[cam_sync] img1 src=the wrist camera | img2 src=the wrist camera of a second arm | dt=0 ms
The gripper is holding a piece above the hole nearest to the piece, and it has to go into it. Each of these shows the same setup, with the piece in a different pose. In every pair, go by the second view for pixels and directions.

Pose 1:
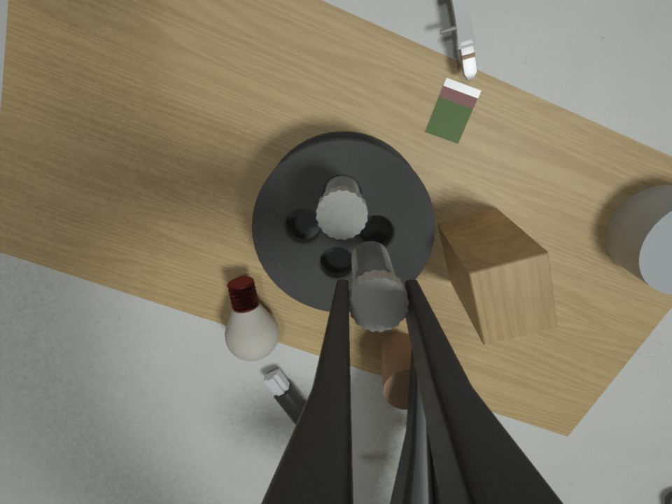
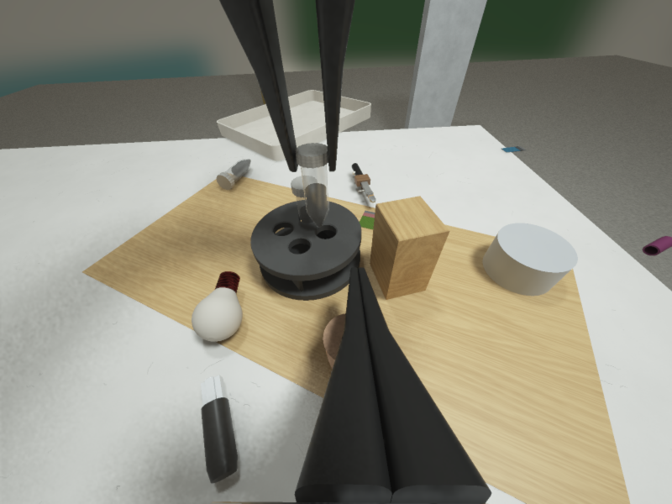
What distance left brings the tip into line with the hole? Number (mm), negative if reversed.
-5.2
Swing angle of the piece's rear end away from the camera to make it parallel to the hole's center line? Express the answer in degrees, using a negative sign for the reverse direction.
-2.4
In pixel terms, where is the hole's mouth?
[325, 231]
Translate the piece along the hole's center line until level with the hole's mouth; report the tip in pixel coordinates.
[320, 234]
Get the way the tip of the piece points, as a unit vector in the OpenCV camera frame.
[0.03, 0.71, 0.70]
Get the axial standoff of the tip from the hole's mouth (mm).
9.7 mm

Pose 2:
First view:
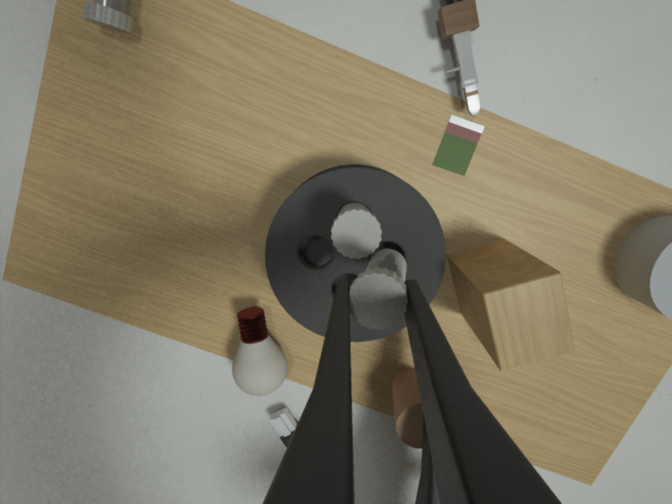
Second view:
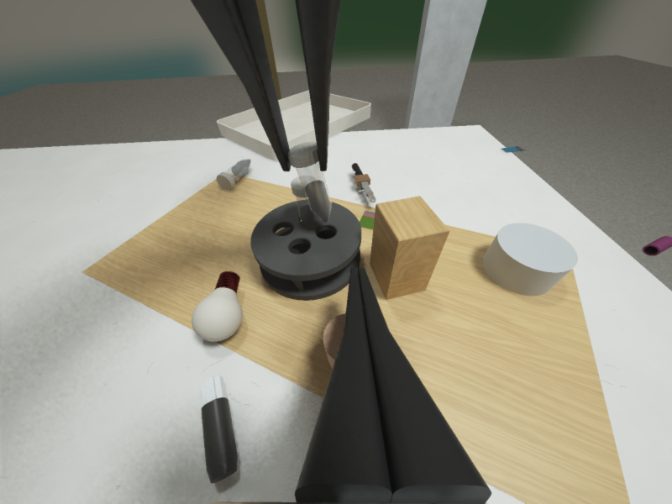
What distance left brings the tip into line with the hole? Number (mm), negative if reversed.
0.8
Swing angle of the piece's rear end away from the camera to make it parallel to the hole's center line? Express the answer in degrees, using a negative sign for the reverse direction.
-2.1
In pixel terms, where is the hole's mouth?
[325, 231]
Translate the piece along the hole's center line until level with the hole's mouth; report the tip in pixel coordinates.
[326, 229]
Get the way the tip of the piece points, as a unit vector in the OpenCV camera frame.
[0.22, 0.68, 0.70]
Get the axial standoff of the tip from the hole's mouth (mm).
8.6 mm

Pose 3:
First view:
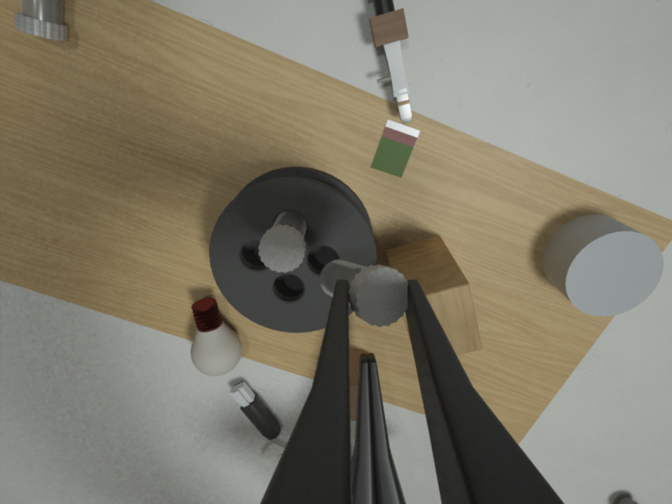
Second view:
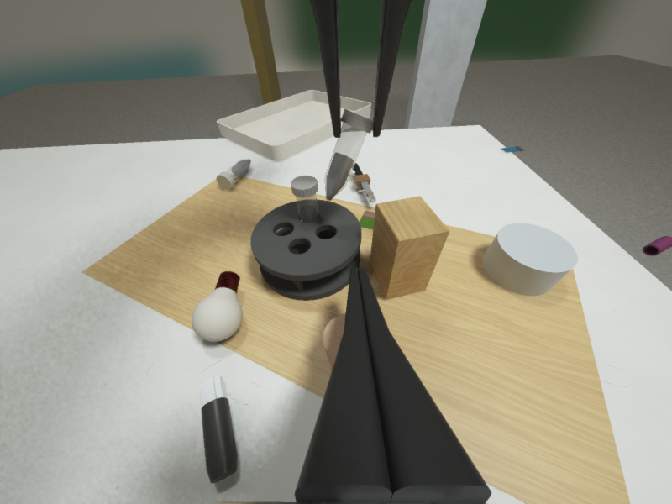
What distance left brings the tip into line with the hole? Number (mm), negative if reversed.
4.1
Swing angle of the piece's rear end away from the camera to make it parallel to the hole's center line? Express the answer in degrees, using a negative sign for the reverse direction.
-14.4
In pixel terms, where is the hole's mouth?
[325, 231]
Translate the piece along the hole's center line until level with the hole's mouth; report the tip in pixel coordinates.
[330, 226]
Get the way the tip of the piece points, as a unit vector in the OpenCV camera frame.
[-0.35, 0.80, 0.48]
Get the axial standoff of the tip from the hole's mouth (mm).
28.6 mm
